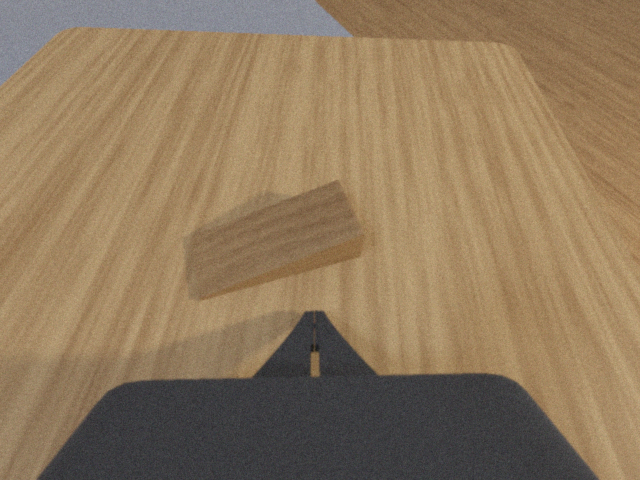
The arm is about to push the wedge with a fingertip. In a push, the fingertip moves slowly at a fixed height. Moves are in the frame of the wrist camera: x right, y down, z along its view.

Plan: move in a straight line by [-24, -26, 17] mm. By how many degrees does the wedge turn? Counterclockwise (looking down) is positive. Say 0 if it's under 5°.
-17
